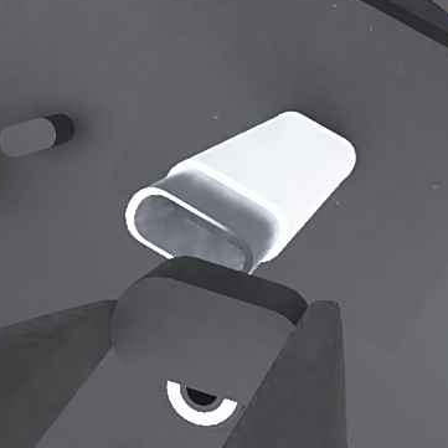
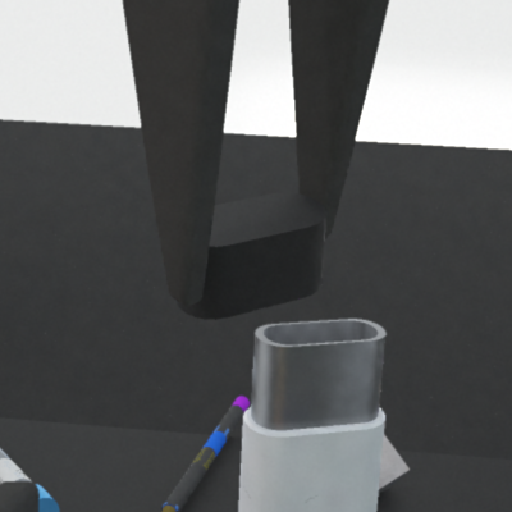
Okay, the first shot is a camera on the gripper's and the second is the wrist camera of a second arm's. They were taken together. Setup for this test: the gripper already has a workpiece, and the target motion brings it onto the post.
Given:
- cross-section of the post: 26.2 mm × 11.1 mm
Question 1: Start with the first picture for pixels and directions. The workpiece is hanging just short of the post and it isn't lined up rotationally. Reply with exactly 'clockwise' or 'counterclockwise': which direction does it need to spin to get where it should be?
clockwise
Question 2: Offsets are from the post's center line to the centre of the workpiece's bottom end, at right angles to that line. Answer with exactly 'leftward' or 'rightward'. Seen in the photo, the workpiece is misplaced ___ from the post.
rightward
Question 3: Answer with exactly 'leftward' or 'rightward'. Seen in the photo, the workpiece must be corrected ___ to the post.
leftward
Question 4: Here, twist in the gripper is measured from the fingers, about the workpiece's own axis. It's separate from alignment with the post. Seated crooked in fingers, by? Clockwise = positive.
+17°
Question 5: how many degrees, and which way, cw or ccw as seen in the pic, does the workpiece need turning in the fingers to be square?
17° ccw
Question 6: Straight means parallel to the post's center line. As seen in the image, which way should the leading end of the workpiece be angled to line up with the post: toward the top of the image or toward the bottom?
top
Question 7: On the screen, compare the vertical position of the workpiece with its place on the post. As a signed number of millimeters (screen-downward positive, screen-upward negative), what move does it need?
-10 mm
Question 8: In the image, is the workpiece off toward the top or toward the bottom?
Bottom
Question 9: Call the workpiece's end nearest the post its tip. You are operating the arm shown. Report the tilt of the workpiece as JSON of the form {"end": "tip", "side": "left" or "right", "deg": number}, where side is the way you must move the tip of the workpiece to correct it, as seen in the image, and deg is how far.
{"end": "tip", "side": "right", "deg": 9}
